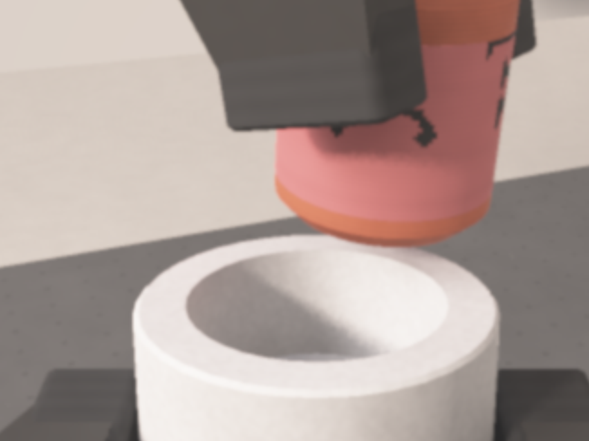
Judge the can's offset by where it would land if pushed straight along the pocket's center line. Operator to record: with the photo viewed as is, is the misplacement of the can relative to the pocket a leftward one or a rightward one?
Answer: Rightward
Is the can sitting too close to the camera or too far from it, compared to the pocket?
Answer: Too far
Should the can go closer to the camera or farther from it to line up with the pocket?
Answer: Closer
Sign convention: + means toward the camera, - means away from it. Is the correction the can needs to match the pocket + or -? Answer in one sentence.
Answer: The correction is +.
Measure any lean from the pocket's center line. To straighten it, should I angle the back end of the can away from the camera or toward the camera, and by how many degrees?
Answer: Away from the camera, 7 degrees
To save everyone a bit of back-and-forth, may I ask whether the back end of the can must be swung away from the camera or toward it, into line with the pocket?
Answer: Away
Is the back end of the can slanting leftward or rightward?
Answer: It slants rightward.
